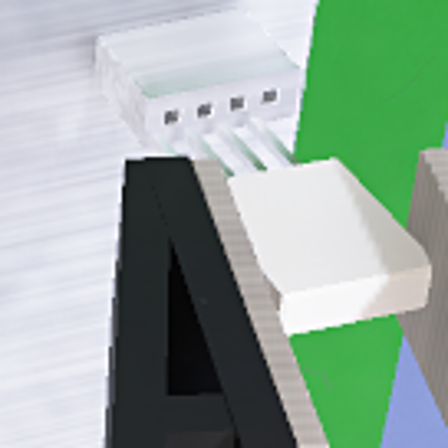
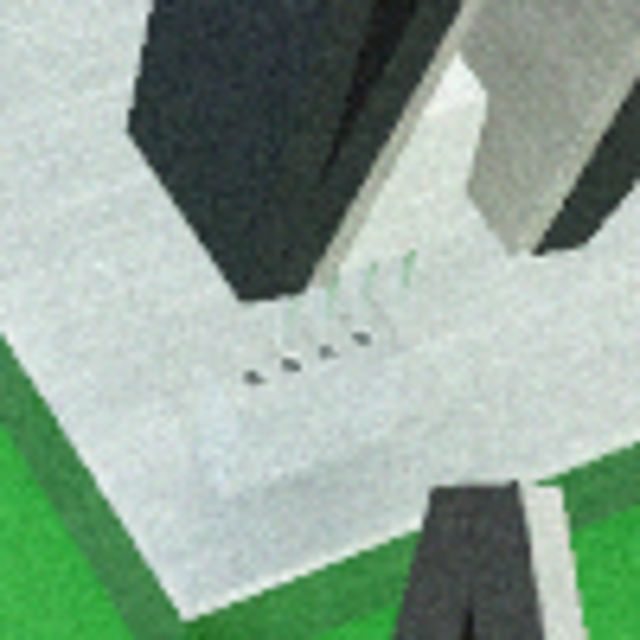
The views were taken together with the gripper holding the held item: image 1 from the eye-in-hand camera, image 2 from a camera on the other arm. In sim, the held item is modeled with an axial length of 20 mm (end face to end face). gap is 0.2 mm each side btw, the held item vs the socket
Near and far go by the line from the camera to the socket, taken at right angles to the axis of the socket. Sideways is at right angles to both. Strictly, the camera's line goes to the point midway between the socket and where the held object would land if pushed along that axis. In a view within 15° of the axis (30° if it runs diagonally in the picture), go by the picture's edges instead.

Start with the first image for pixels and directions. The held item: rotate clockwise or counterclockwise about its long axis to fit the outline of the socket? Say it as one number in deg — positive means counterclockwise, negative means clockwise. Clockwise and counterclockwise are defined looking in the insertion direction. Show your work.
Across its tip, its midline runs from (151, 140) to (257, 121)
Matched to the socket, that would run from (150, 142) to (257, 118)
So it's rolled about 3° clockwise
Answer: 3
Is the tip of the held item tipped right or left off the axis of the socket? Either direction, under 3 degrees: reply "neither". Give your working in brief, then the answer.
Tip at (204, 130)
10 mm back along its center line: (277, 212)
If it were straight, that would be at (274, 215)
The difference has a component of 4.2 px right
At about 15.13 px/mm, that's 4.2 / 15.13 = 0.3 mm
Its rear end leans asin(0.3 / 10) = 2° that way, so its tip points left
Answer: neither
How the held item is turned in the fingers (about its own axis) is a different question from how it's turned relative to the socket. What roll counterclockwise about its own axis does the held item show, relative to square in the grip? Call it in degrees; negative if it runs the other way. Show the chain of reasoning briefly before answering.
Across its tip, its midline runs from (151, 140) to (257, 121)
Square in the fingers, that would run from (150, 143) to (257, 118)
So it's rolled about 3° clockwise
Answer: -3
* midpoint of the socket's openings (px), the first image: (222, 107)
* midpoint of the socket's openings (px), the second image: (309, 356)
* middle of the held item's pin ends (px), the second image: (338, 323)
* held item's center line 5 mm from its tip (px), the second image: (349, 270)
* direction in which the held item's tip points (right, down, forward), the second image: [-0.10, 0.62, 0.78]
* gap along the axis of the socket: 1.5 mm
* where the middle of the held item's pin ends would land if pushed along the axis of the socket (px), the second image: (335, 339)
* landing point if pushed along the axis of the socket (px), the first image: (194, 118)
